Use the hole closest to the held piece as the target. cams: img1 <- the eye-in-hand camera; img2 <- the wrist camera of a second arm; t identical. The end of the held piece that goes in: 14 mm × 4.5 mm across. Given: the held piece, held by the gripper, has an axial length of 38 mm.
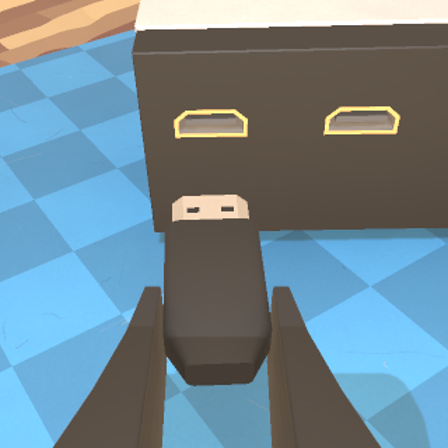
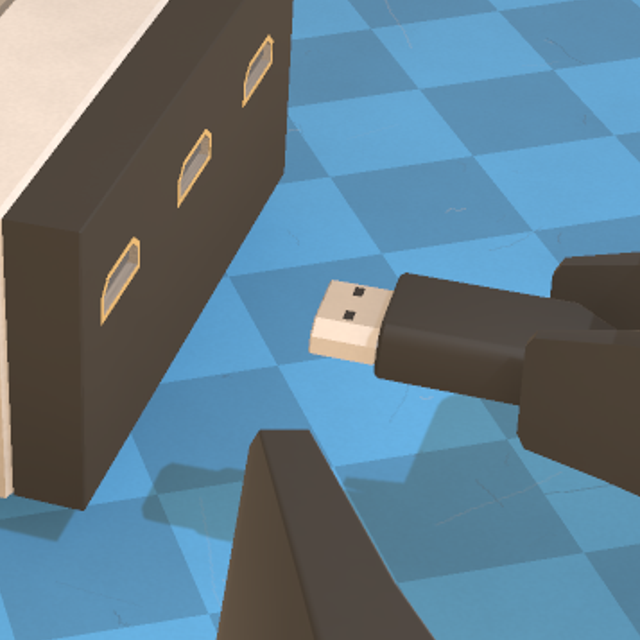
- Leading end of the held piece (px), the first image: (209, 204)
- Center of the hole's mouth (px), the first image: (210, 123)
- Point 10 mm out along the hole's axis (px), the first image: (210, 148)
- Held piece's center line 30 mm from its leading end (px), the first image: (217, 329)
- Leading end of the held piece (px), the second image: (321, 311)
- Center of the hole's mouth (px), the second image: (120, 275)
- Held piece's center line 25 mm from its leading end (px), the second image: (508, 346)
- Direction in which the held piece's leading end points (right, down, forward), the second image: [-0.93, -0.21, 0.32]
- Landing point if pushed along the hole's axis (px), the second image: (120, 275)
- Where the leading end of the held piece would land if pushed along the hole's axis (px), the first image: (210, 123)

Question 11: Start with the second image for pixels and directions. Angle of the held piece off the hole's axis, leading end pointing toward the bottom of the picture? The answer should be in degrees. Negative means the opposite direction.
-0.1

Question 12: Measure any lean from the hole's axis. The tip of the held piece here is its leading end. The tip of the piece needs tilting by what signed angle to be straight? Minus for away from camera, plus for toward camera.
-3.4°

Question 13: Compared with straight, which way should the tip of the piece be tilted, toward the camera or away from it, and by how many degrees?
Away from the camera, 3.4°

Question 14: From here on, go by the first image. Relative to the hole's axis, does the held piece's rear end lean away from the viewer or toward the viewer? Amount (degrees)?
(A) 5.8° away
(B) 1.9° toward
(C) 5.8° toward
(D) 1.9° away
D

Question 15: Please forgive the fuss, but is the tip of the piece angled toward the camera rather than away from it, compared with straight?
Yes

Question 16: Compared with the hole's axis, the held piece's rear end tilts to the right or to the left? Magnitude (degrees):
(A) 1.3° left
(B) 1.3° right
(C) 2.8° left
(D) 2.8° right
D

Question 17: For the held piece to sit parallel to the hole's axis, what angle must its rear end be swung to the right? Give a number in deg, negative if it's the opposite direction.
-2.8
